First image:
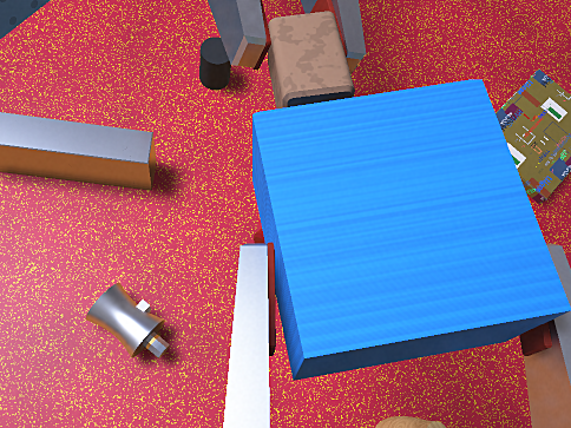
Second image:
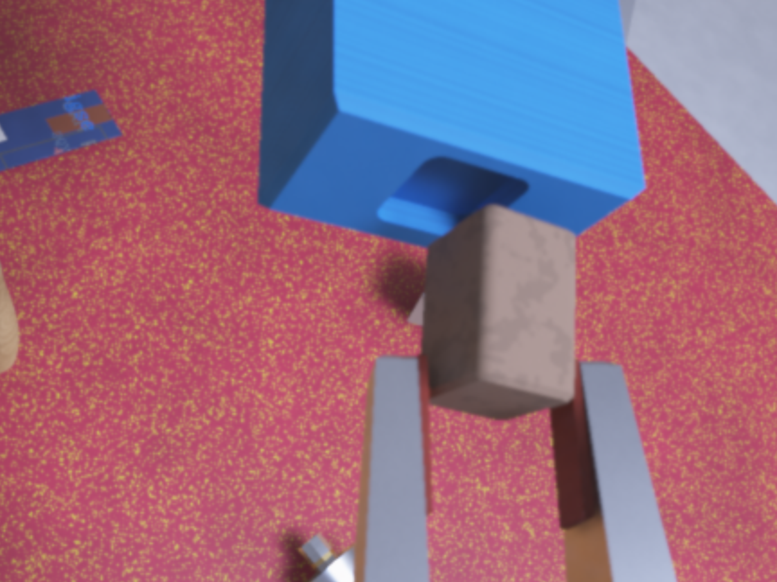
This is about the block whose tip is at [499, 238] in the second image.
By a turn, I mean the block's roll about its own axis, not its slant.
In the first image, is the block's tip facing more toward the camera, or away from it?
toward

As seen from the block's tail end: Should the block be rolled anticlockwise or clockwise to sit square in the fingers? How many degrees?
anticlockwise, 22 deg

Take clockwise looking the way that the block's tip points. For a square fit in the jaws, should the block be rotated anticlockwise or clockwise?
anticlockwise

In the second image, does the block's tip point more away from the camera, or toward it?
away
